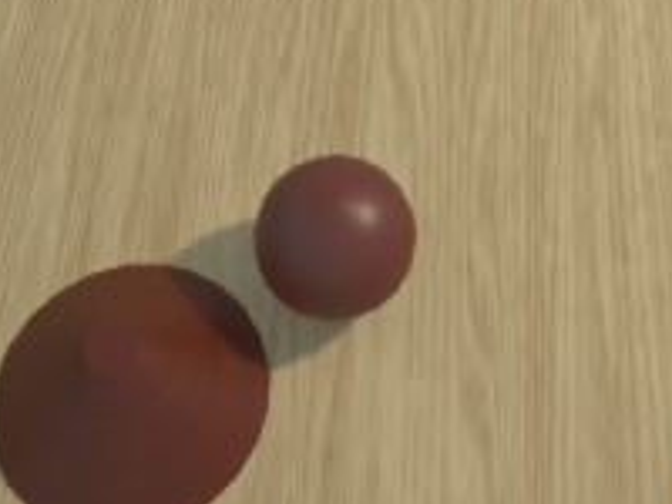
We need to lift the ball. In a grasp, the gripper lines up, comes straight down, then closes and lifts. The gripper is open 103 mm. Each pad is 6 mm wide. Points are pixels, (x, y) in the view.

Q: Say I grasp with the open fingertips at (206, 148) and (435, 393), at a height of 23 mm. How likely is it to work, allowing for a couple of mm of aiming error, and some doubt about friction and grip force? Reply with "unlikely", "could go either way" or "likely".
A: likely
